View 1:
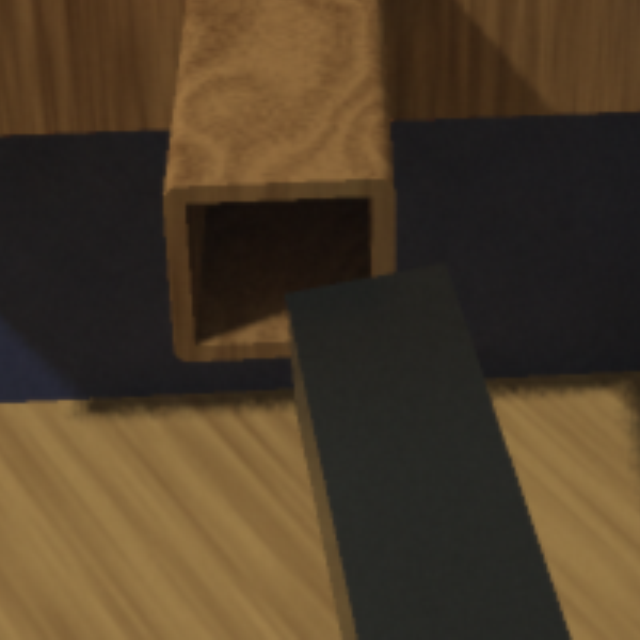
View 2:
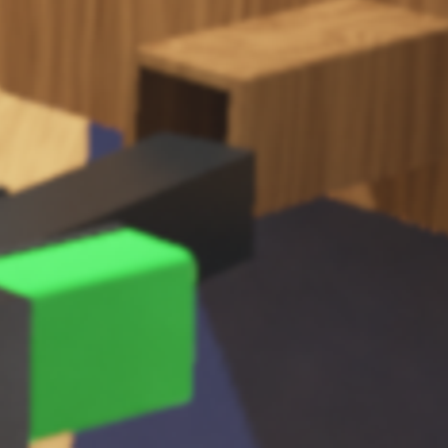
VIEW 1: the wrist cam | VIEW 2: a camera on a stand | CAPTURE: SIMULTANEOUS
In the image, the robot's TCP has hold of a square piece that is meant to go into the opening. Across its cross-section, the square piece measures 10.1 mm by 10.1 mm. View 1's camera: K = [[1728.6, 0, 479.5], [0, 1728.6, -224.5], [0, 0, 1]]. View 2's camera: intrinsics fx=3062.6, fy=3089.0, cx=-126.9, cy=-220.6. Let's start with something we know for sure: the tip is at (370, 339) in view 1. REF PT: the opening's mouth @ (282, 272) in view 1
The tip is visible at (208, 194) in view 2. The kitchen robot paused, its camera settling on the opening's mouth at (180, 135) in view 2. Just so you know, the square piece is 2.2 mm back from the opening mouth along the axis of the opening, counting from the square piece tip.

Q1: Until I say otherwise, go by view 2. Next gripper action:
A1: Swing the square piece's rear end 4 degrees toward the top of the picture and 8 degrees away from the viewer, pivoting on its tip. Roll it 3 degrees clockwise, as seen from its rear end. Shift the square piece 5.9 mm toward the top of the picture and 3.2 mm away from the viewer. Then slide it straight in.
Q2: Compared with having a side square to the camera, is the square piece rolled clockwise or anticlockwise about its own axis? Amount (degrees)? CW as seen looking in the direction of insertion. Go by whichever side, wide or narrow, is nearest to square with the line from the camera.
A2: 29 degrees clockwise
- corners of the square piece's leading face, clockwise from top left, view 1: (284, 293), (445, 262), (450, 383), (296, 415)
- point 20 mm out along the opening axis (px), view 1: (276, 534)
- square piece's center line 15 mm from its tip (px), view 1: (420, 529)
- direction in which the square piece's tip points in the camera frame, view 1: [-0.24, -0.42, 0.87]
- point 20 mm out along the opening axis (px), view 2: (37, 175)
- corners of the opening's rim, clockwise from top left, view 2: (137, 63), (231, 90), (224, 210), (131, 180)
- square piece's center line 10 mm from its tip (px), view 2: (151, 218)
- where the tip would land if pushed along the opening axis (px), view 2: (222, 190)
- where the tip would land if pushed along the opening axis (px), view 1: (369, 315)
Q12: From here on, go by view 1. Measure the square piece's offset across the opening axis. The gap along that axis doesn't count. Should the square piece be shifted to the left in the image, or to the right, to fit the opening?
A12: It should be shifted to the left.
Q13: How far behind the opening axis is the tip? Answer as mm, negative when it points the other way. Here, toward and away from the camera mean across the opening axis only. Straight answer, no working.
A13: 3.8
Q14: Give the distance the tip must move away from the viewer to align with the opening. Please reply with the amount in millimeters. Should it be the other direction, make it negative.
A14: -3.8
